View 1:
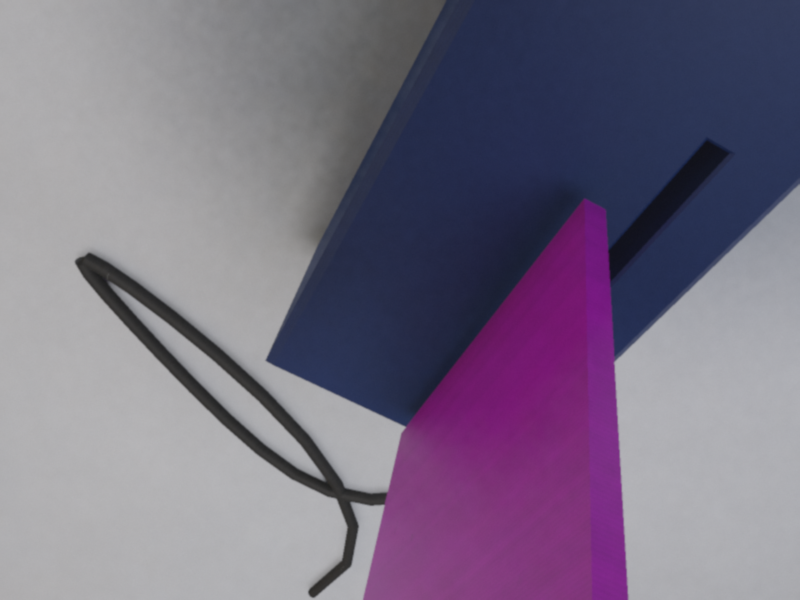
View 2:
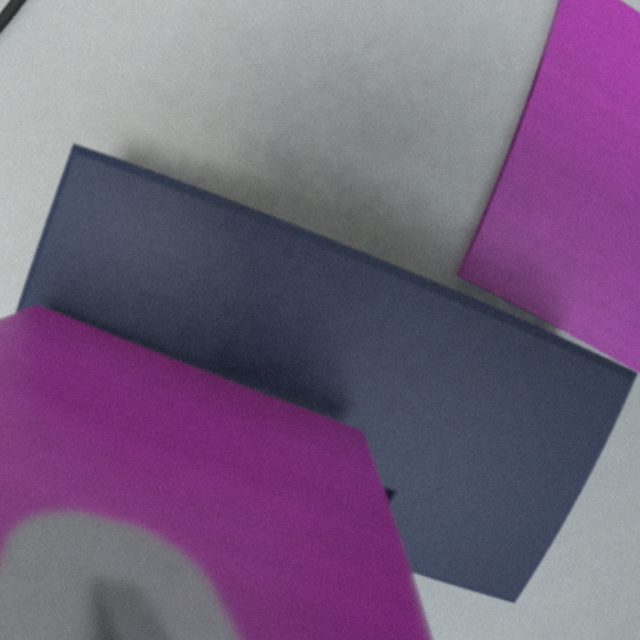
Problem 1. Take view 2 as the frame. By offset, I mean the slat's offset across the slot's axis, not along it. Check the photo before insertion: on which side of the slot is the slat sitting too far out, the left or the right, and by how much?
The left, 11.1 mm
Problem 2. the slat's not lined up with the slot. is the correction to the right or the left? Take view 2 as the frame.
to the right
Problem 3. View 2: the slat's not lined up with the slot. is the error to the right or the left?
to the left
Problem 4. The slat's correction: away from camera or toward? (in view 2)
Away from the camera.
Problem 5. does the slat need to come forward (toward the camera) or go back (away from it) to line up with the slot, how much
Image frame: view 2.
back, 12.3 mm
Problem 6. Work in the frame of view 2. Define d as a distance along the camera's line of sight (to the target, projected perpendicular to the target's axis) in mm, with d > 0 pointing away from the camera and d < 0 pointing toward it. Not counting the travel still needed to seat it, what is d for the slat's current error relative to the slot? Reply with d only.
-12.3
